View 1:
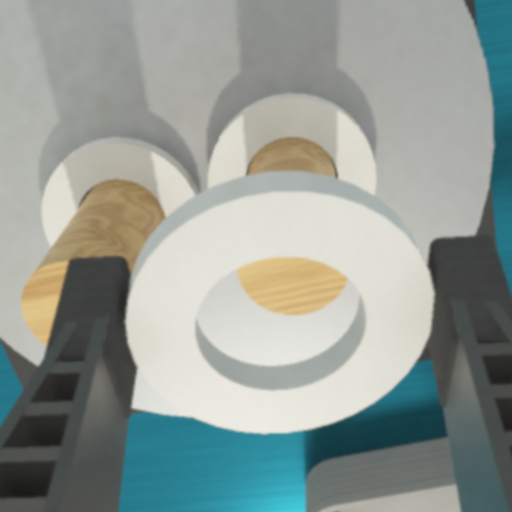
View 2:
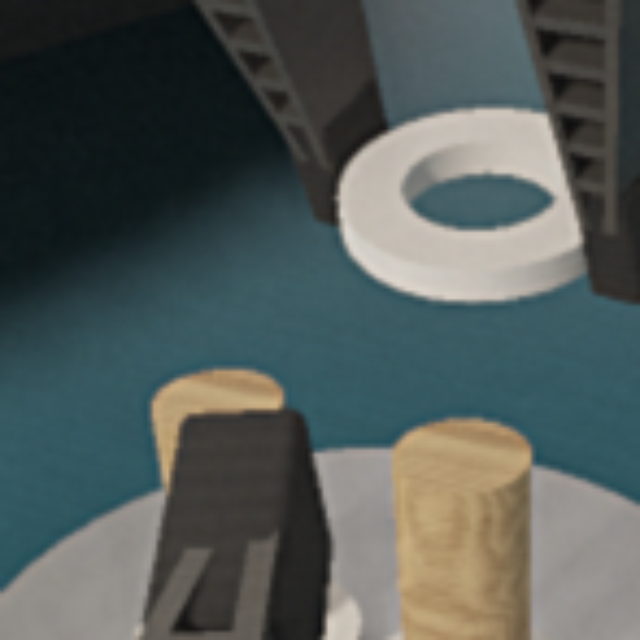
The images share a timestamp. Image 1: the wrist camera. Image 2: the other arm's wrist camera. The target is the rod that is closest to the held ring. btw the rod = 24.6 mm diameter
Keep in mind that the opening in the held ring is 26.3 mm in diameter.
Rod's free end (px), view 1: (293, 265)
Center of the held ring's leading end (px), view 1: (277, 304)
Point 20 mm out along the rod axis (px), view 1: (294, 309)
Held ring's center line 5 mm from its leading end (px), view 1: (280, 324)
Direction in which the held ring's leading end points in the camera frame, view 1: [-0.05, -0.64, 0.77]
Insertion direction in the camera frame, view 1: [0.05, -0.50, 0.86]
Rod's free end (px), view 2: (461, 455)
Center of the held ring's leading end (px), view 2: (483, 216)
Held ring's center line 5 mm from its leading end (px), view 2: (481, 190)
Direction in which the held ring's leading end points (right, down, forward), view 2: [0.06, 0.68, 0.73]
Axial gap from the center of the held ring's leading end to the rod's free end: 39 mm
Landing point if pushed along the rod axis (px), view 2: (486, 423)
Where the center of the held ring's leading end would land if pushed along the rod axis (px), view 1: (278, 215)
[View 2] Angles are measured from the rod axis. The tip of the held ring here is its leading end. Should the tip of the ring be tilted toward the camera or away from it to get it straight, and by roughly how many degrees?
Toward the camera, 11°
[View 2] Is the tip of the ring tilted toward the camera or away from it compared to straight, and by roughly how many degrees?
Away from the camera, 11°
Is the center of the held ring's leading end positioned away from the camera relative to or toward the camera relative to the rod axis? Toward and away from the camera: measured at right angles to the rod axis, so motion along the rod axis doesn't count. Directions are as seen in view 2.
Away
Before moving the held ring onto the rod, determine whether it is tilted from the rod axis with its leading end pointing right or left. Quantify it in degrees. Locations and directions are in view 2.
Right, 1°
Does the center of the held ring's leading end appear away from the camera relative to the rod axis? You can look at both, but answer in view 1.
No
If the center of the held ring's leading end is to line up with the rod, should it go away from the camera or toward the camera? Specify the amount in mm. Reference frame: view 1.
Away, 11 mm
